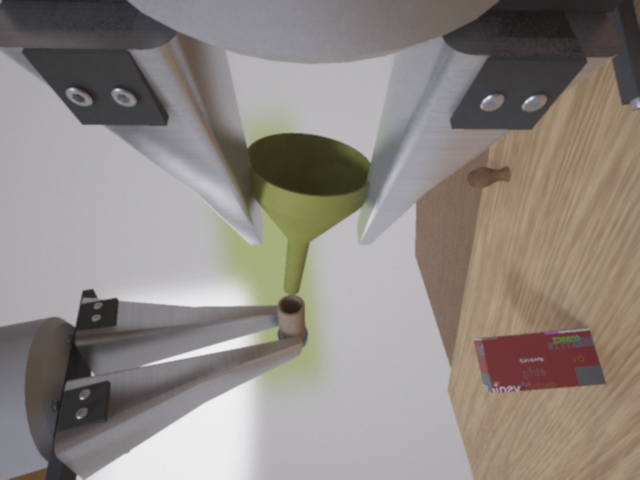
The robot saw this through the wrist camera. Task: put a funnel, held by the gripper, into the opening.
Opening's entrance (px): (291, 305)
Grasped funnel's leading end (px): (291, 288)
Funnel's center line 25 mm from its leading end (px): (296, 255)
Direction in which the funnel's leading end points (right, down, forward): [-0.15, 0.75, 0.64]
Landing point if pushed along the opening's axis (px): (292, 297)
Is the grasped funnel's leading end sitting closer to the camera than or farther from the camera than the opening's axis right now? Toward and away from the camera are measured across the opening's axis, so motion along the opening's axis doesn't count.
Farther
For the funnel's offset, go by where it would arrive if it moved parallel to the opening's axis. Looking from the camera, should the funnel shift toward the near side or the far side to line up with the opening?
Near side
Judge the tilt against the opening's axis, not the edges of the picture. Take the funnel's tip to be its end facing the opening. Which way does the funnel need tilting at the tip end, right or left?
Right
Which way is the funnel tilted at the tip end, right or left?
Left
